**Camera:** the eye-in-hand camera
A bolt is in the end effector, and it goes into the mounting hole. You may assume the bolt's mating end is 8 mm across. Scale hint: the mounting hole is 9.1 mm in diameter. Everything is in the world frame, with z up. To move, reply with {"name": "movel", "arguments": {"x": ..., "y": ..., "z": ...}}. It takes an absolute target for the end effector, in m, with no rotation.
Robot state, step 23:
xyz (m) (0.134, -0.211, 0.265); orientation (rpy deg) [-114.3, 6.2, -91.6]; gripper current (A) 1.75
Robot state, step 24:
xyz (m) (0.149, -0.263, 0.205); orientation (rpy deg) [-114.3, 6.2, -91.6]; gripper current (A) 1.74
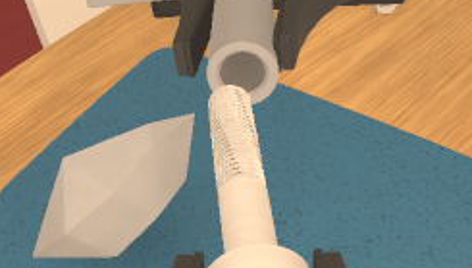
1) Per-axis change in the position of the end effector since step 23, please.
(0.015, -0.052, -0.060)
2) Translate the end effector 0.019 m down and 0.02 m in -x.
{"name": "movel", "arguments": {"x": 0.129, "y": -0.263, "z": 0.186}}
